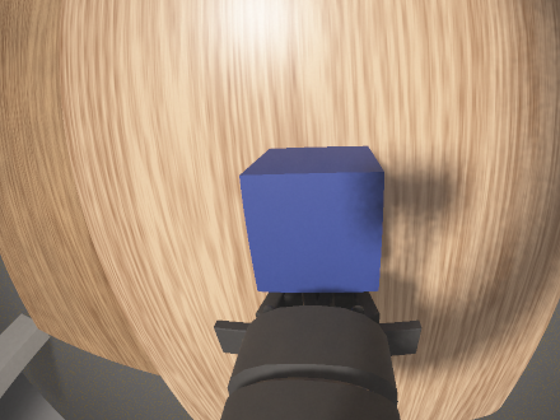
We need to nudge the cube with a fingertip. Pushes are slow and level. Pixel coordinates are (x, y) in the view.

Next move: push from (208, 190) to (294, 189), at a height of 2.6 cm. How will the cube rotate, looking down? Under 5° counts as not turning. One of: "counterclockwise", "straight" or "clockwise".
clockwise
